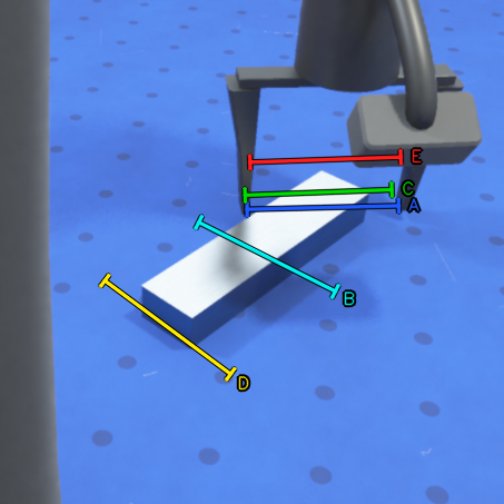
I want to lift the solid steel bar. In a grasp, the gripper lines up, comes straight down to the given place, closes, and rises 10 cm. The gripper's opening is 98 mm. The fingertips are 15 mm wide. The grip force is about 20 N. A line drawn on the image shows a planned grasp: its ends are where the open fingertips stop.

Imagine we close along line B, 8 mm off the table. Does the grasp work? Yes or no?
Yes
